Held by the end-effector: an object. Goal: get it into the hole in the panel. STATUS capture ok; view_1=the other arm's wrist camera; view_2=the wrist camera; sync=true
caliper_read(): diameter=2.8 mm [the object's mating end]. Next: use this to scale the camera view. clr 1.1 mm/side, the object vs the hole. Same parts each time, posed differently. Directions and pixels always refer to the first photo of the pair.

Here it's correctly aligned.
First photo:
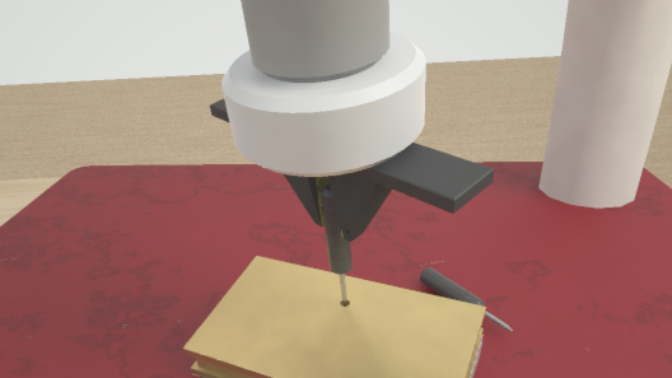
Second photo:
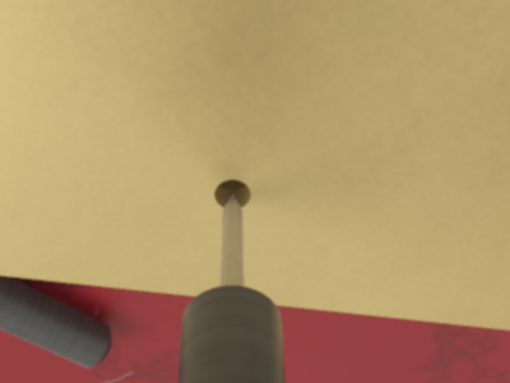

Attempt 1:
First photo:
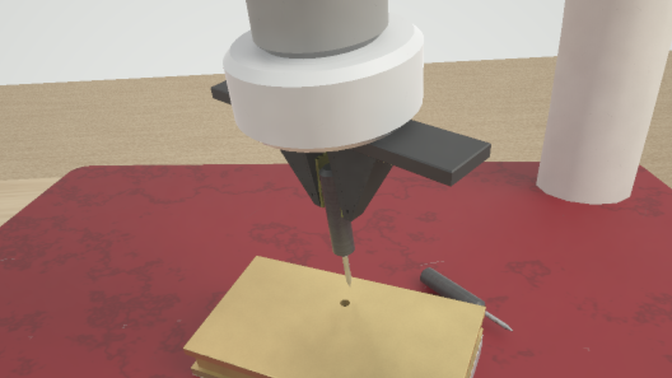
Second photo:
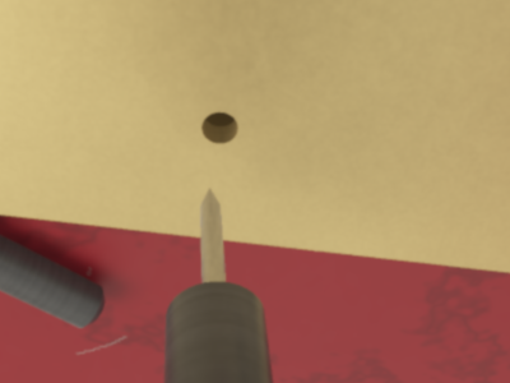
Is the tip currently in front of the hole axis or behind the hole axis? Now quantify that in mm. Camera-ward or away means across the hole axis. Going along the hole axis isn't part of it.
Behind, 5.8 mm
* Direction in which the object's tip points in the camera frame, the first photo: [0.17, 0.78, 0.60]

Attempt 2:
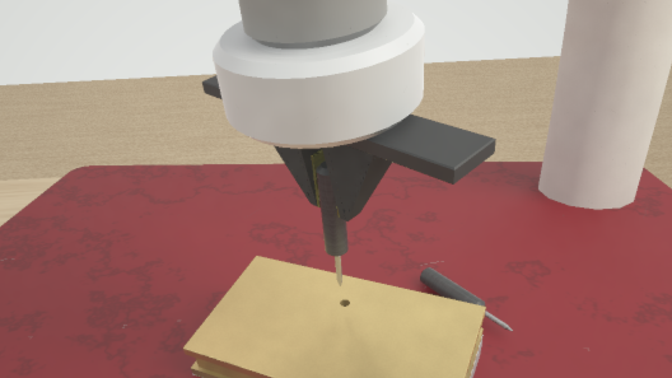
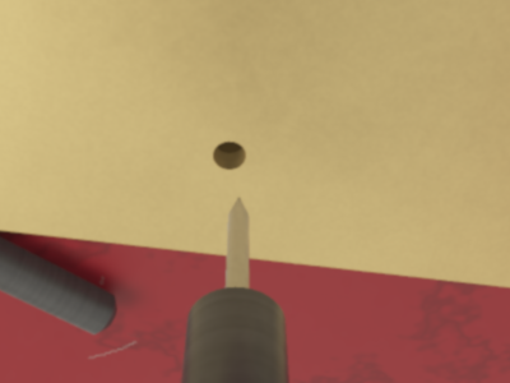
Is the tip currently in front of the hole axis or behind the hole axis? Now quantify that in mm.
Behind, 0.2 mm
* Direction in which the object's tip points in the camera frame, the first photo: [0.11, 0.76, 0.64]

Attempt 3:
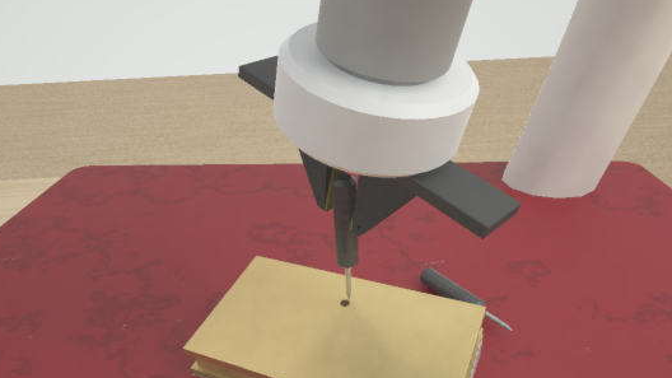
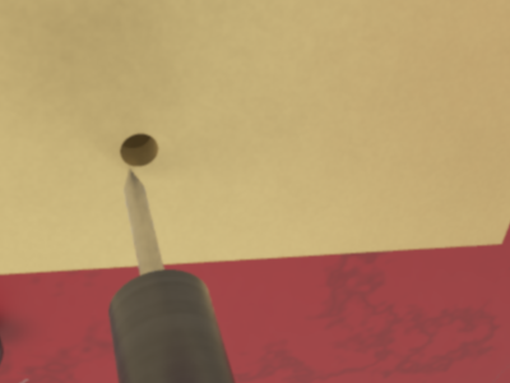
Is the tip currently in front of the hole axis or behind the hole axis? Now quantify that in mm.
Behind, 2.2 mm
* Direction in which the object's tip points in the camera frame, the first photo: [0.08, 0.81, 0.58]
